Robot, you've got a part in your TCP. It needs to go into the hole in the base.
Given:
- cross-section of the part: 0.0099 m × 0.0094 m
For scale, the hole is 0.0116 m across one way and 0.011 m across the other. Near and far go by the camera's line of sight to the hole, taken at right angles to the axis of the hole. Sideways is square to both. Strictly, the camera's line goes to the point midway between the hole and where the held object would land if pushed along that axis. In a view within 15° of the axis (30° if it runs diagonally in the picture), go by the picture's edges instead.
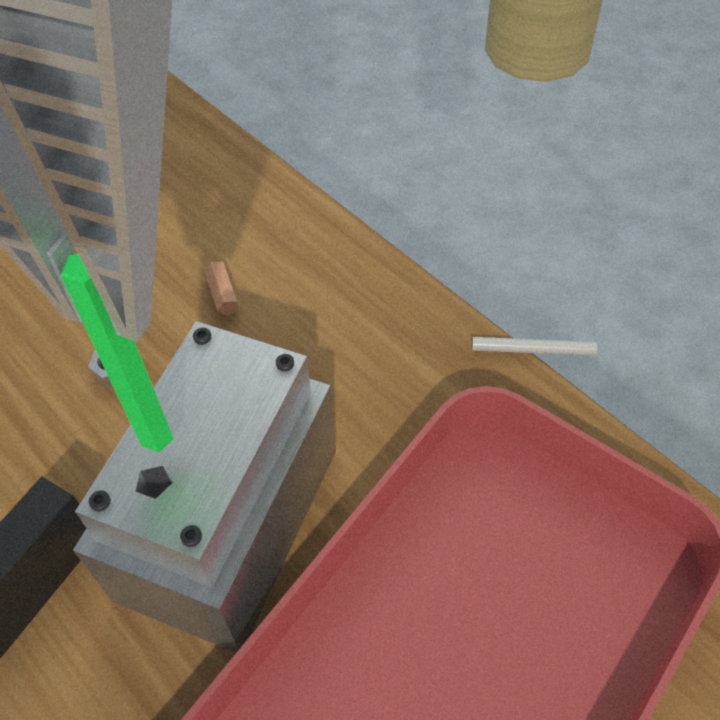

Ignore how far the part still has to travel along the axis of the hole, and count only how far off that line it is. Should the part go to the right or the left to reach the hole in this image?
The left
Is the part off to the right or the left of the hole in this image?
The right
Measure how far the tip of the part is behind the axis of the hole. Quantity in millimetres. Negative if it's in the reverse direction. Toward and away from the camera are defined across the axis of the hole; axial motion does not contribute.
6.1
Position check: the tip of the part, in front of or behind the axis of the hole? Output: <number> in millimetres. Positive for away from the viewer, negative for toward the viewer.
6.1
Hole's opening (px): (153, 481)
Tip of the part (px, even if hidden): (157, 439)
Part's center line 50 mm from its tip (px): (115, 341)
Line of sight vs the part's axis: 33°
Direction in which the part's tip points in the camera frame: [0.02, 0.57, 0.82]
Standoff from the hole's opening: 11.6 mm
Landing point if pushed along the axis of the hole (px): (165, 457)
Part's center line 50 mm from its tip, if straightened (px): (115, 341)
